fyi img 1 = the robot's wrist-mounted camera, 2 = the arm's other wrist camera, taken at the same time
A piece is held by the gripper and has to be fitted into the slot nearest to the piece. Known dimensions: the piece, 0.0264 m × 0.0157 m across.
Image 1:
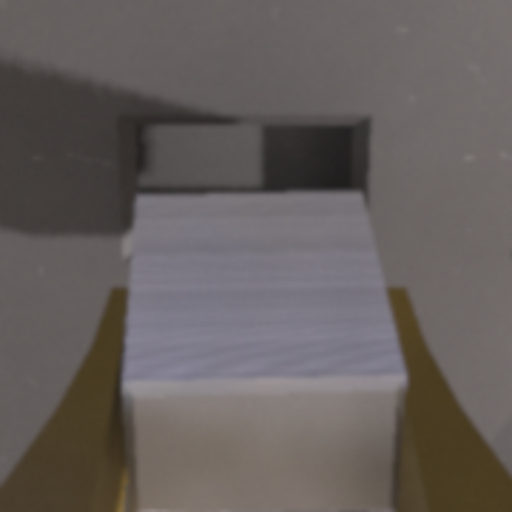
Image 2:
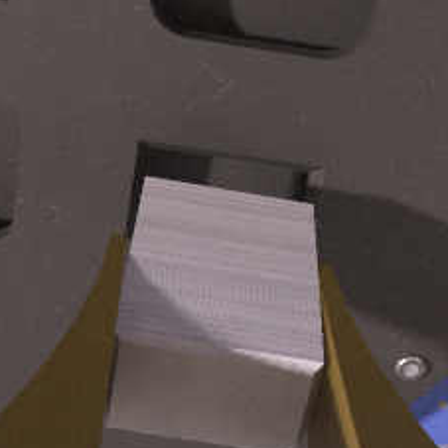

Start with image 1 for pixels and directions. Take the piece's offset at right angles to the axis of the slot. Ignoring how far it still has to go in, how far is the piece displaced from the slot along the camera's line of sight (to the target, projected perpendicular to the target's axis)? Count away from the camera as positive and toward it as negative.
+2 mm
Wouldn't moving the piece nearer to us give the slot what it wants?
Yes
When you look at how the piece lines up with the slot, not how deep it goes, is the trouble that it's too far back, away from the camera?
Yes
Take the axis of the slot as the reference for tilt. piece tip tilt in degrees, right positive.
-2
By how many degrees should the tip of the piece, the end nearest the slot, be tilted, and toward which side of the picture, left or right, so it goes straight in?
2° to the right
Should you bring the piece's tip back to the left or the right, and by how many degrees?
The right, 2°
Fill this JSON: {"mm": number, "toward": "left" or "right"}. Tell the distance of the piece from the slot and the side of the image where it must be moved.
{"mm": 1, "toward": "left"}
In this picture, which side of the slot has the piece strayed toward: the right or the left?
It has strayed toward the right.
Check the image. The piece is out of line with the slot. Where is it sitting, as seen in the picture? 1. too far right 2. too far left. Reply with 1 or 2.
1
